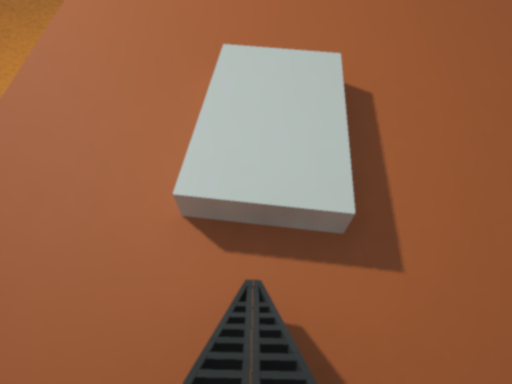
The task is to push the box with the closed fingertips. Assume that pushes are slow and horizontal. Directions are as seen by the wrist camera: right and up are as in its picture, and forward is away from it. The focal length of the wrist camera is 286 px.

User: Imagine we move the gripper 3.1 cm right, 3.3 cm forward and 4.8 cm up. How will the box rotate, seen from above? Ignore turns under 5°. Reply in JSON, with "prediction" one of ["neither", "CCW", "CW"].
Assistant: {"prediction": "CCW"}
